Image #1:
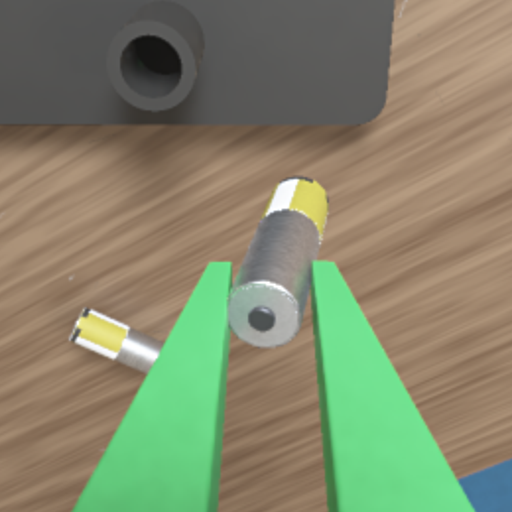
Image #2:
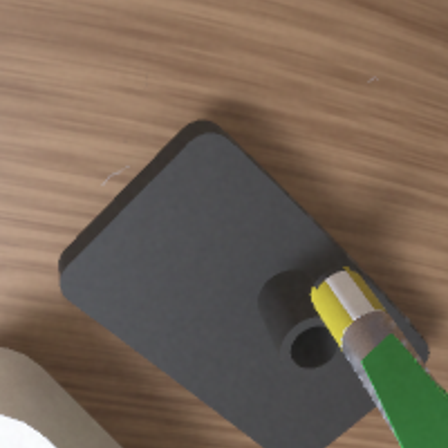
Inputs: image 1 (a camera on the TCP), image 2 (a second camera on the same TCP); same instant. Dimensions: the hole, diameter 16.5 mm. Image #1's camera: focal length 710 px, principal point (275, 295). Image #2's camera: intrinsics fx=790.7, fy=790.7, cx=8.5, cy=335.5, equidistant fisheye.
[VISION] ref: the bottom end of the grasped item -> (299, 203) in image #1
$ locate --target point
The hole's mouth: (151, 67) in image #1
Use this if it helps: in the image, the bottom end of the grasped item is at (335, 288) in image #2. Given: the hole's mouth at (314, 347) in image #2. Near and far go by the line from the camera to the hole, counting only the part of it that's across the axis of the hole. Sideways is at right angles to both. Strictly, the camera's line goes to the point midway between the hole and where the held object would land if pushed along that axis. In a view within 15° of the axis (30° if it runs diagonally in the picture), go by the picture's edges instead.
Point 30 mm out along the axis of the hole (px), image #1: (132, 99)
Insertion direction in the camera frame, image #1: [-0.01, -0.52, 0.85]
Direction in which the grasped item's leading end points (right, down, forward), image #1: [0.16, -0.52, 0.84]
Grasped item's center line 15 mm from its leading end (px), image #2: (360, 325)
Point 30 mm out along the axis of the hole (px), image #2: (343, 405)
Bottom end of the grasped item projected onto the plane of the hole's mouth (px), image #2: (294, 226)
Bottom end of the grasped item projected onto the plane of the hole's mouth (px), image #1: (294, 150)
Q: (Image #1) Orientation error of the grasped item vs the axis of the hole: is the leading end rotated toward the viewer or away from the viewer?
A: Toward
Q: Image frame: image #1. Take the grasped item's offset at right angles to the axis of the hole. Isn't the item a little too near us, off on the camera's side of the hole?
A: No
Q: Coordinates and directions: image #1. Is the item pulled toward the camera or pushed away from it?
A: pushed
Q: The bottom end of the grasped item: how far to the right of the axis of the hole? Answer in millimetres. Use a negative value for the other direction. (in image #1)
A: 42.5
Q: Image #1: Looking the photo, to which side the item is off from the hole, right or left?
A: Right
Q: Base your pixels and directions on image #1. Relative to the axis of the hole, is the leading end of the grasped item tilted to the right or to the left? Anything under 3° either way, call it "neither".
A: Right
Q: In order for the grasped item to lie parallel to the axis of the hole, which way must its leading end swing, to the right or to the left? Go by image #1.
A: Left
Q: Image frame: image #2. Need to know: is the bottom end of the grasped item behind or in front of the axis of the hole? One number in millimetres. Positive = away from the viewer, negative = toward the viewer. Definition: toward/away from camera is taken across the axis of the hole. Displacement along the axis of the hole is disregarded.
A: -42.8
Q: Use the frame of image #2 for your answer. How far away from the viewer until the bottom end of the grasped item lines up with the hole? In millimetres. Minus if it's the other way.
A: 42.8
